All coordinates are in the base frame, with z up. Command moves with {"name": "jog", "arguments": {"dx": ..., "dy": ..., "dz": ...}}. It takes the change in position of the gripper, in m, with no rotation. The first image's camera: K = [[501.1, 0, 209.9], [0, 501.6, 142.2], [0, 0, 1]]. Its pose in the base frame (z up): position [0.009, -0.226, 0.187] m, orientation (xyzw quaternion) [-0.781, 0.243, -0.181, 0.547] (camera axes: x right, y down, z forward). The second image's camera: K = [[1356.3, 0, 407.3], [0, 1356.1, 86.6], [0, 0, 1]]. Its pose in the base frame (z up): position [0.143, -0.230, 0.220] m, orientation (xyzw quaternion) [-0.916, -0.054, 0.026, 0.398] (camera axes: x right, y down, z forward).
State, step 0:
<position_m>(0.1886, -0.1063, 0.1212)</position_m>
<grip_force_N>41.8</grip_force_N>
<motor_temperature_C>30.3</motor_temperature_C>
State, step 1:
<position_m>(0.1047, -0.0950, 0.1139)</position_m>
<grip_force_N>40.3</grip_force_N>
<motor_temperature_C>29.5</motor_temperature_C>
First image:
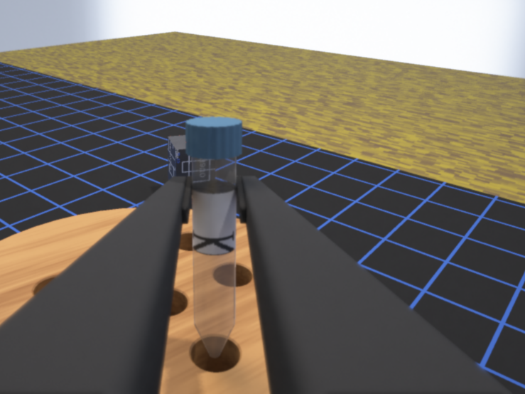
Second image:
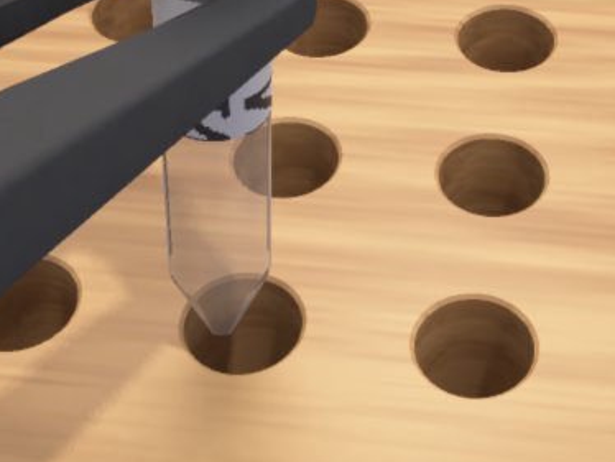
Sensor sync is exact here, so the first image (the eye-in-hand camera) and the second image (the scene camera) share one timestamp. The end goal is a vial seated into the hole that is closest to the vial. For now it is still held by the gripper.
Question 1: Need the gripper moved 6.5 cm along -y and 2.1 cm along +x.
{"name": "jog", "arguments": {"dx": 0.0210, "dy": -0.0650, "dz": 0.0000}}
